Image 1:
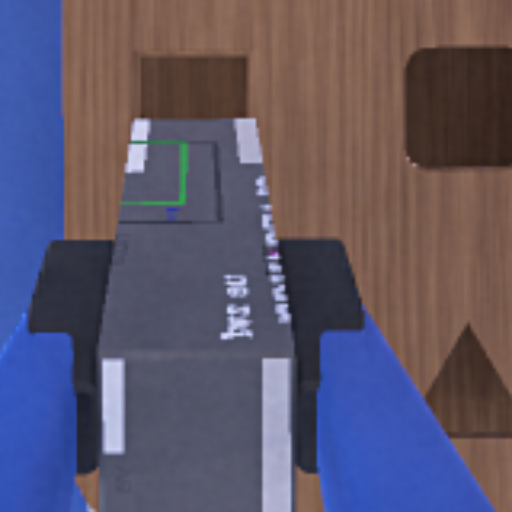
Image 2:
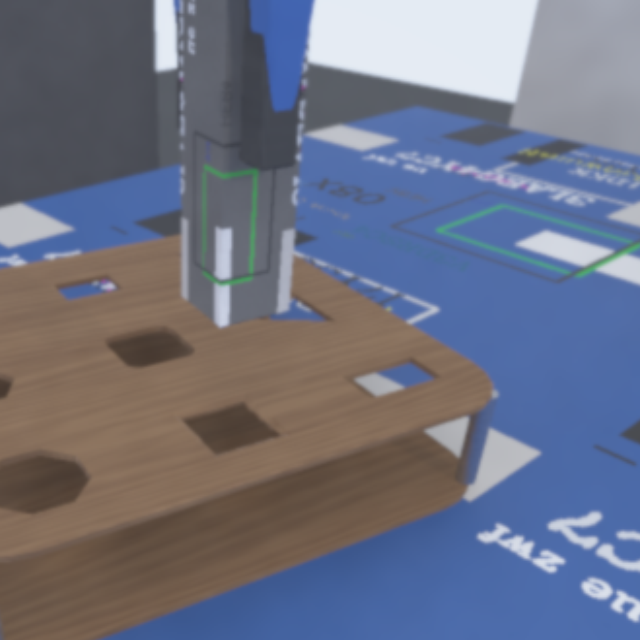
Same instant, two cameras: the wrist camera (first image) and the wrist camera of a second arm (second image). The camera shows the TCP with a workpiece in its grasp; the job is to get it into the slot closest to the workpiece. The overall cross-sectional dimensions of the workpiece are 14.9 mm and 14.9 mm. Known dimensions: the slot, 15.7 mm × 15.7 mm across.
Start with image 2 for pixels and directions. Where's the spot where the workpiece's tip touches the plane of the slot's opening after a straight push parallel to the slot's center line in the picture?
(230, 423)
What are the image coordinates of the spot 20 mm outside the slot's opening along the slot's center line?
(233, 338)
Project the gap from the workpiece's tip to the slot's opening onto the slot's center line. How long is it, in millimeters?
26.9 mm
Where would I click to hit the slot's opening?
(230, 423)
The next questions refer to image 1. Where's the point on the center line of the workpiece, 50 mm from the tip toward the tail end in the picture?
(196, 406)
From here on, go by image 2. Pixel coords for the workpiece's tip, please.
(234, 305)
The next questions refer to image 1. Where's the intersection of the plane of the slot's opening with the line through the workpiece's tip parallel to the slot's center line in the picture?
(194, 110)
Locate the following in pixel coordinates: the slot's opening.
(194, 110)
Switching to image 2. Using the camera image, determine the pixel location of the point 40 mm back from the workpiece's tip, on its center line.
(242, 74)
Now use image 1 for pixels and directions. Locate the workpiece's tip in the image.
(195, 178)
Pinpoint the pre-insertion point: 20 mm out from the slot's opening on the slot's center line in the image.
(194, 158)
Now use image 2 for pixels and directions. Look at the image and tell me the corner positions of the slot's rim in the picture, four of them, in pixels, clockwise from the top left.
(180, 415), (243, 397), (281, 432), (215, 452)
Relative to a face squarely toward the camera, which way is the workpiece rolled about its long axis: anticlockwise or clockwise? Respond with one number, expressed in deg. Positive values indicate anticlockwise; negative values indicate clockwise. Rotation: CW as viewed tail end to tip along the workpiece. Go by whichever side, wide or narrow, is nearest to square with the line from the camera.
31
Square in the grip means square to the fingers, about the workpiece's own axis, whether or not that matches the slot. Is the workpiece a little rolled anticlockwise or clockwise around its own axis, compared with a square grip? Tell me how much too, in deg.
0 degrees
